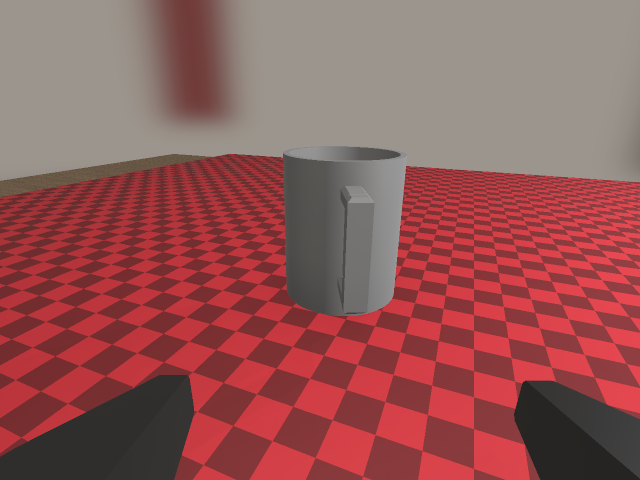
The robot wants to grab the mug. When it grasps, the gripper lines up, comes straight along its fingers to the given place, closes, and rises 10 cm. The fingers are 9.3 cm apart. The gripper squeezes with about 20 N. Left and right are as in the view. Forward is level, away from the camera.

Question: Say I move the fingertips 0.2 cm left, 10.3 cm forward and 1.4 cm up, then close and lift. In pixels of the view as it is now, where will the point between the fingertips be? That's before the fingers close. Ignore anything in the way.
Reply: (335, 230)

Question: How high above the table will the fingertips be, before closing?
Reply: 5.3 cm

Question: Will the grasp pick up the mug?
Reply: Yes.
